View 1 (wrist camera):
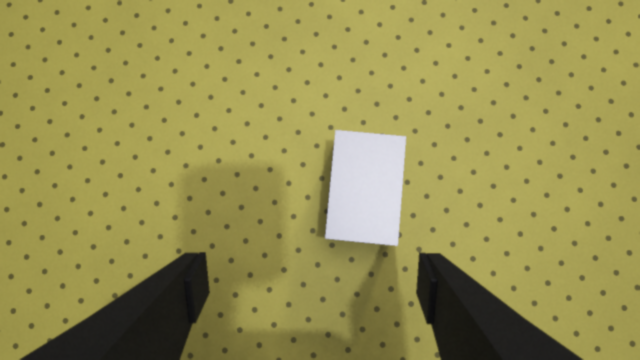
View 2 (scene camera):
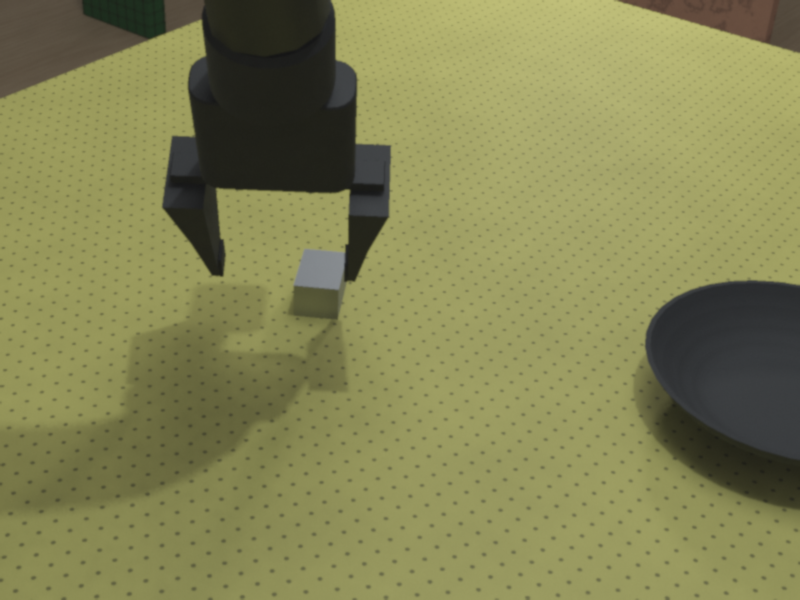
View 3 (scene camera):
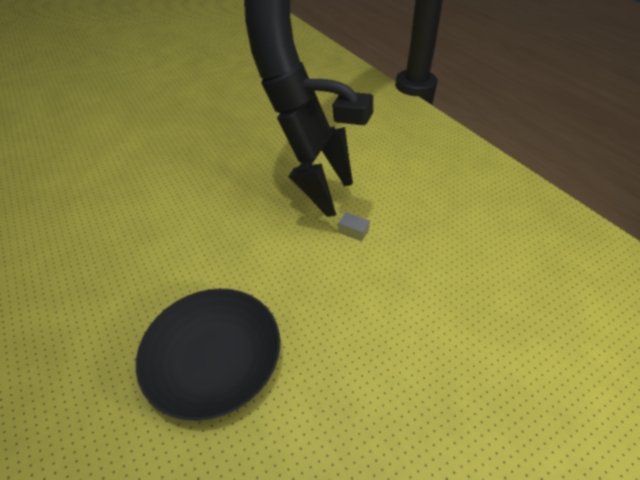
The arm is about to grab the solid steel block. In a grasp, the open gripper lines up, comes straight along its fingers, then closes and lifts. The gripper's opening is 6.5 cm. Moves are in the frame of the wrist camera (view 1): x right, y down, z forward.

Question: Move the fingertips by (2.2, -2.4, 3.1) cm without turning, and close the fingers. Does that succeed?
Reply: Yes

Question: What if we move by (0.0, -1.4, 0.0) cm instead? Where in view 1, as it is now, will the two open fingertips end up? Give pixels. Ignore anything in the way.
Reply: (208, 226) and (417, 226)

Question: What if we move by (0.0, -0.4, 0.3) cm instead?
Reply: (211, 258) and (414, 258)

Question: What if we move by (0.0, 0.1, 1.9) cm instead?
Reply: (222, 264) and (405, 264)

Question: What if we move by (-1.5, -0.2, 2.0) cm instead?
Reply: (179, 254) and (361, 254)
